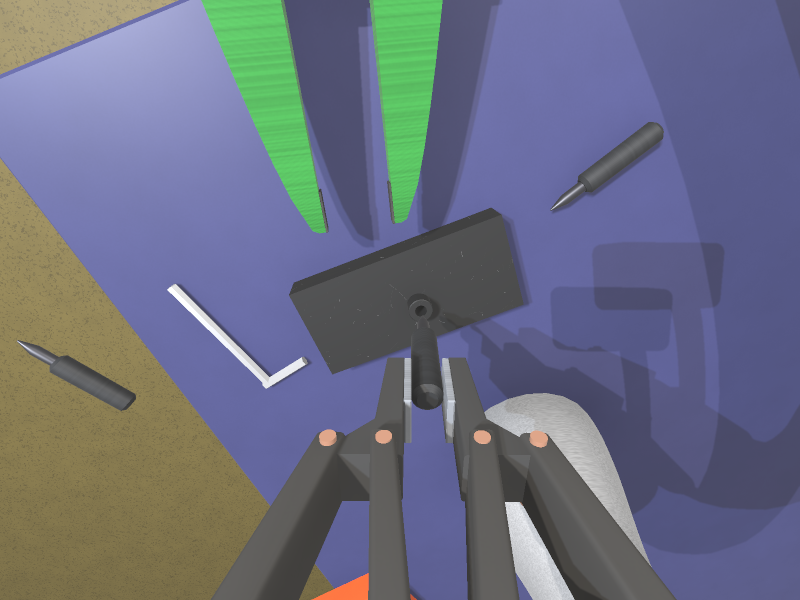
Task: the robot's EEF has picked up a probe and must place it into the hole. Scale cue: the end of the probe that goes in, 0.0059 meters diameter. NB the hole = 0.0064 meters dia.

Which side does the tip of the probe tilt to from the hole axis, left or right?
right
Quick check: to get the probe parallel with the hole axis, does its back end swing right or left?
right
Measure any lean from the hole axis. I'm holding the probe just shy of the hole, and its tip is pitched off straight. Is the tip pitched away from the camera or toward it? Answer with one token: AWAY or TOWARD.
AWAY
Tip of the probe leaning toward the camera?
No
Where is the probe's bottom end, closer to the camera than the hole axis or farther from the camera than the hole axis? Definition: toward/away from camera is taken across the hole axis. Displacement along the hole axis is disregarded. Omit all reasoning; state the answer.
closer
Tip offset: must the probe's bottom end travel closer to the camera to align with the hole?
no
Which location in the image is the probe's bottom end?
(422, 316)
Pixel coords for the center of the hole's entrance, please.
(420, 311)
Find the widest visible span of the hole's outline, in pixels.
12
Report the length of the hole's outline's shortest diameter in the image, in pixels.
11
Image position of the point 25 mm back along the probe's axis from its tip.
(424, 341)
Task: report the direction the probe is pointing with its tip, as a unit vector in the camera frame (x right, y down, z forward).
[0.01, -0.42, 0.91]
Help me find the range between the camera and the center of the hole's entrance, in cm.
20.7 cm
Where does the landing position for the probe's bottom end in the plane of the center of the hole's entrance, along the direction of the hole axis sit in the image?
(419, 306)
